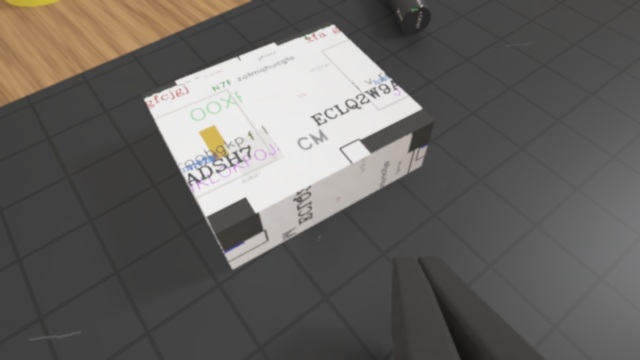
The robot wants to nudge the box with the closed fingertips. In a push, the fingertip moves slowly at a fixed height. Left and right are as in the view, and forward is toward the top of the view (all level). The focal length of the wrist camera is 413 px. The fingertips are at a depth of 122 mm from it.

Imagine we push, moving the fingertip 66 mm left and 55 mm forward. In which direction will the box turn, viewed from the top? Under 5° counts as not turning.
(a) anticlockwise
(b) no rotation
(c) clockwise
c

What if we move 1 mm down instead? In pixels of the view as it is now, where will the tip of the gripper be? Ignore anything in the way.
(415, 293)

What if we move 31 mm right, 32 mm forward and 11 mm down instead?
(485, 215)

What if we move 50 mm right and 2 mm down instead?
(583, 293)
